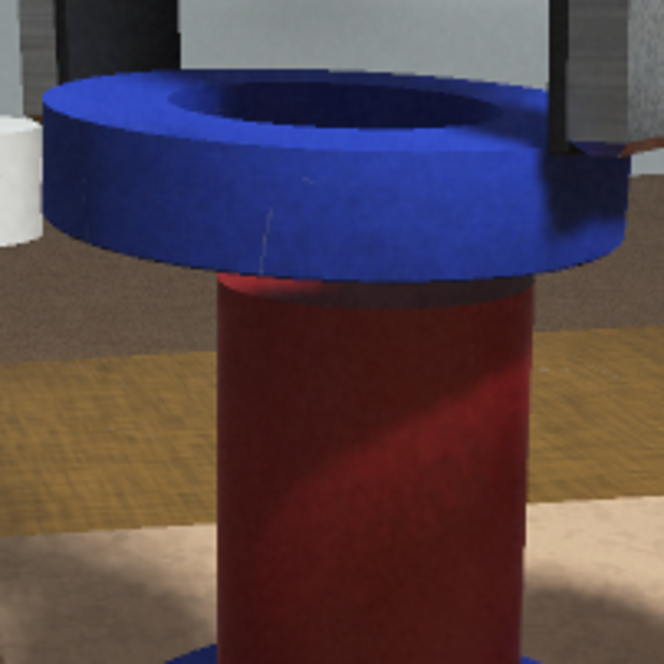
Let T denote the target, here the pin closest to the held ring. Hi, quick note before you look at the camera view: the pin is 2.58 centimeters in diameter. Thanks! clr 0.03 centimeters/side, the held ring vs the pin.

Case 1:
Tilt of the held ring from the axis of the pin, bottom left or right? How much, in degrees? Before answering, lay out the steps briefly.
Bottom at (329, 216)
10 mm back along its center line: (335, 91)
If it were straight, that would be at (330, 90)
The difference has a component of 4.9 px right
At about 12.78 px/mm, that's 4.9 / 12.78 = 0.4 mm
Its rear end leans asin(0.4 / 10) = 2° that way, so its bottom points left
Answer: 2 deg left
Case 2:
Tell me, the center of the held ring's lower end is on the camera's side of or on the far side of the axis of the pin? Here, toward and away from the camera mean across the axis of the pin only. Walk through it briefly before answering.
Bottom at (329, 216), pin at (374, 274)
Gap along the axis ≈ 5.2 mm
Pushed straight on, it lands at (328, 280)
Its miss has a component of 6.8 px towards the camera
Scale that way ≈ 2.5 px/mm
Offset = 6.8 / 2.5 = 2.7 mm
Answer: Camera's side
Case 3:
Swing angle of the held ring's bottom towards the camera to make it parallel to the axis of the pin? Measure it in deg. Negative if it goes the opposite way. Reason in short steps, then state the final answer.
If it were straight, the held ring would be seen about 80° from end-on
It's seen about 79° from end-on
Its rear end leans 80 - 79 = 1° towards the camera, so its bottom points away from the camera
Answer: 1
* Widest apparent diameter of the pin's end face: 318 px
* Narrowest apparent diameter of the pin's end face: 63 px
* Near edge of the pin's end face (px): (375, 309)
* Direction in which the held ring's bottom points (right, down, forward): [-0.03, 0.97, 0.24]
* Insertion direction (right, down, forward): [0.01, 0.98, 0.21]
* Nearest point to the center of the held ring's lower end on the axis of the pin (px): (375, 211)
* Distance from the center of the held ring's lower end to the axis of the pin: 4.6 mm
